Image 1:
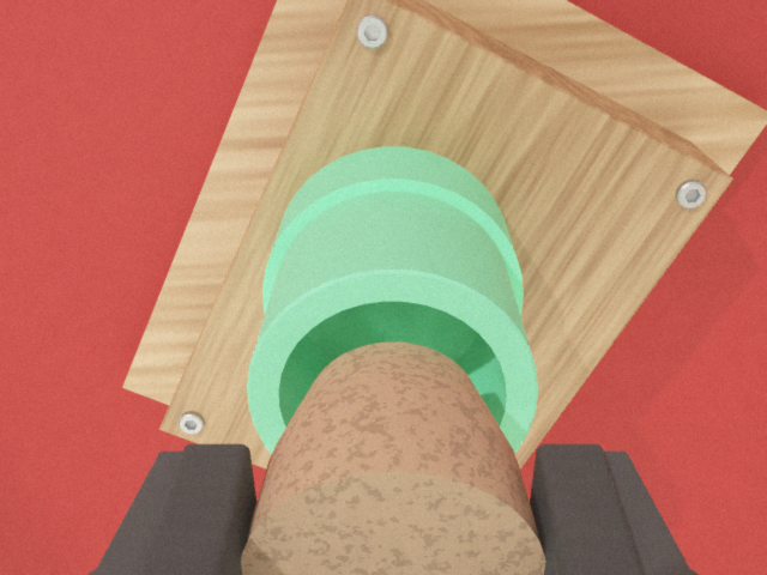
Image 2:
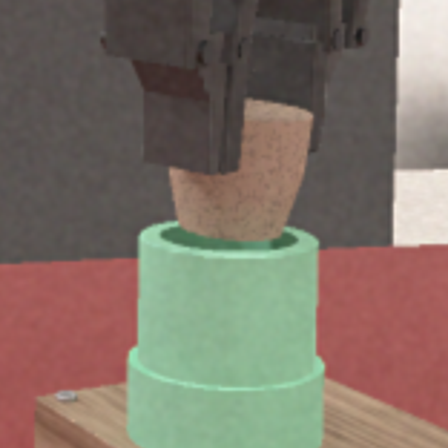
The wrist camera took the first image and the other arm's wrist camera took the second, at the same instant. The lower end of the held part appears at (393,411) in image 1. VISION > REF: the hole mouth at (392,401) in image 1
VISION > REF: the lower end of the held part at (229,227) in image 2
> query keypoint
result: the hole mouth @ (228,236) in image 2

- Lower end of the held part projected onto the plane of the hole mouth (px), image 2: (229,236)

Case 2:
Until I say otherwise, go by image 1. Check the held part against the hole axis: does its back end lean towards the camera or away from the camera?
Away

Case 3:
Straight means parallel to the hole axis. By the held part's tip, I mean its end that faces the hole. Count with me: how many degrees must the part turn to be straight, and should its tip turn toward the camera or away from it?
4 degrees, away from the camera.

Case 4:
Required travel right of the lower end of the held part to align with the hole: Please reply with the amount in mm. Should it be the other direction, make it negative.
-0.1
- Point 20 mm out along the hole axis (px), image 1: (392,506)
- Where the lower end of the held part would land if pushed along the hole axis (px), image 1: (393,402)
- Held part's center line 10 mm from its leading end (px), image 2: (233,183)
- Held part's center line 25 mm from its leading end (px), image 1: (393,568)
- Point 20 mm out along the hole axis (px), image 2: (230,146)

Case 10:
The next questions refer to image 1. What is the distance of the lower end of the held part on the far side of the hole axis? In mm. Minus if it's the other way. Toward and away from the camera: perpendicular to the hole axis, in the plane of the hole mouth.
+0.2
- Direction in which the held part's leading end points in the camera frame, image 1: [0.00, -0.53, 0.85]

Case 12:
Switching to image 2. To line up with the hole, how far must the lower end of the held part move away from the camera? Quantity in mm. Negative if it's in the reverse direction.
0.0

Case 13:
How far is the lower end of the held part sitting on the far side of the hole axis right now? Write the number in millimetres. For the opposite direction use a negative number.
0.0
